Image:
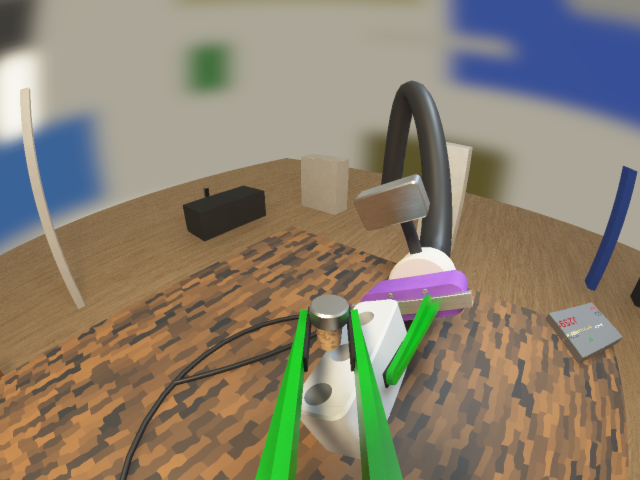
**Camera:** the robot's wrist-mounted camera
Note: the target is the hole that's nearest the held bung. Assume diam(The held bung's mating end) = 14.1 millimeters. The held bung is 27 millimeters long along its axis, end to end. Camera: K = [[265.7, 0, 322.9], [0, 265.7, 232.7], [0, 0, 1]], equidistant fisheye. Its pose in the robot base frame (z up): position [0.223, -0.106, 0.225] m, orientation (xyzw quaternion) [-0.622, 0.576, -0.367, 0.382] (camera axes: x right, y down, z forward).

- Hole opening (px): (343, 352)
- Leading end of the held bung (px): (329, 342)
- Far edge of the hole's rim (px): (340, 345)
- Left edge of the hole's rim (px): (331, 358)
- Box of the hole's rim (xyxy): [331, 343, 356, 361]
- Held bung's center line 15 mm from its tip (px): (329, 322)
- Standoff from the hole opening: 0.008 m
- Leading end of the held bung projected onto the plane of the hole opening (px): (334, 352)
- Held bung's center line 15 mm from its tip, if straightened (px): (318, 322)
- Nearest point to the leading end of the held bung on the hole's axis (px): (338, 342)
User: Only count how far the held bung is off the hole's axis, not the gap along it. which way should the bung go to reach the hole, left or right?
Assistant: right
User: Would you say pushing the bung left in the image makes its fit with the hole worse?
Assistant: Yes
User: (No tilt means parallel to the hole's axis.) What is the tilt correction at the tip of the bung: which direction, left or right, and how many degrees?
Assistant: Right, 19°
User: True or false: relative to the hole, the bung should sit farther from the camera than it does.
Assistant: False
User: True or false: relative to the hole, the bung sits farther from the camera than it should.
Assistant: True
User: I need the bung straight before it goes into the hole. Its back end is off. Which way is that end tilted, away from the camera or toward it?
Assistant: Toward the camera.
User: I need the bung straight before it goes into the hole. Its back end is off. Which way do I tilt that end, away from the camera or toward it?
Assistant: Away from the camera.
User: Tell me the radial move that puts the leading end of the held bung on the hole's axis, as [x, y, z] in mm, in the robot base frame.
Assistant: [-1.6, -5.2, 2.6]
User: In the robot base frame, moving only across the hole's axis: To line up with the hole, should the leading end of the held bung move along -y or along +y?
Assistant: -y
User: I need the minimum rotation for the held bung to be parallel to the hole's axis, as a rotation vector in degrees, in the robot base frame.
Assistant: [-22, 5, 2]
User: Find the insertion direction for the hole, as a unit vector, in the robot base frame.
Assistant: [-0.17, -0.40, -0.90]
